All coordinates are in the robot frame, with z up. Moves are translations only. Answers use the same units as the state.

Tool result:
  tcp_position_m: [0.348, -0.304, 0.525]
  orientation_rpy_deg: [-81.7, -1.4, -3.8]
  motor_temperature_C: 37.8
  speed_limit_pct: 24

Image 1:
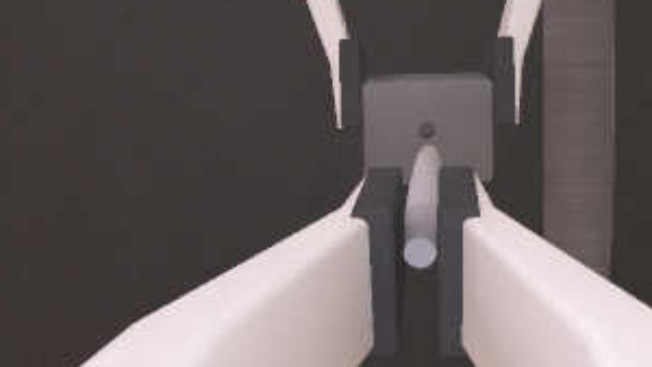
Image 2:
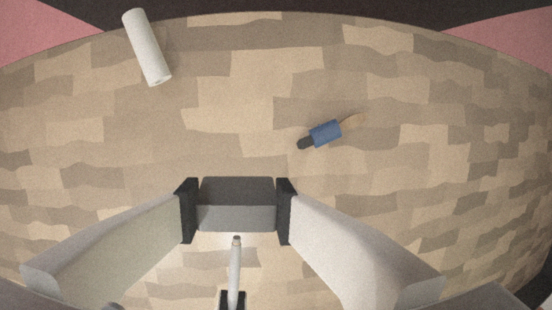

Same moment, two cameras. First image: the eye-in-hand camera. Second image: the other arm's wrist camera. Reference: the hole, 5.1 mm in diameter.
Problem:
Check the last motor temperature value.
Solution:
37.8 C
